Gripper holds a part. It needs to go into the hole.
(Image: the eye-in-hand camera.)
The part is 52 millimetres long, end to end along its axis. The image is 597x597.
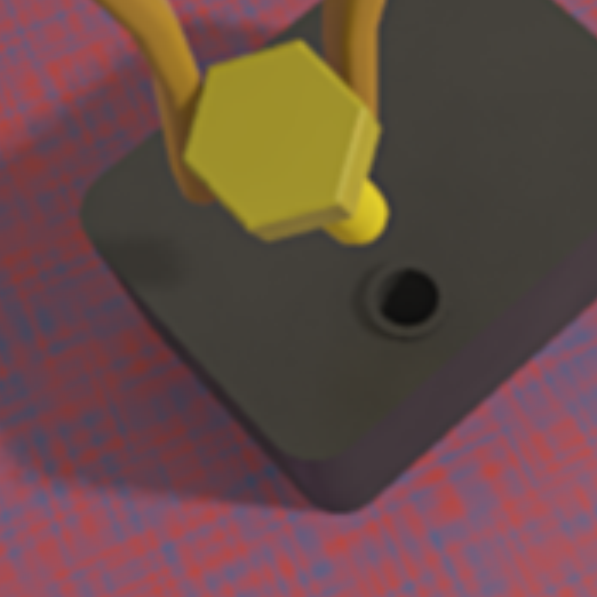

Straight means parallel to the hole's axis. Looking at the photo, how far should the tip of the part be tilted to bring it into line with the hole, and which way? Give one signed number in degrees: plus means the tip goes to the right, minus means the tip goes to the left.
-7°

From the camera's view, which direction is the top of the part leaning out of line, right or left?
Left

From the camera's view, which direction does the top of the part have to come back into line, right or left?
Right

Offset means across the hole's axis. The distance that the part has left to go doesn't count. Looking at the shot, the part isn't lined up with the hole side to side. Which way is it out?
Left

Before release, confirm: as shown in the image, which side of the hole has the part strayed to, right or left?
Left

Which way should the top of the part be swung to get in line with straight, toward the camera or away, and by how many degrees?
Away from the camera, 17°

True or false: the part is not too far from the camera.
False

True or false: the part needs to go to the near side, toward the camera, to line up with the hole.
True
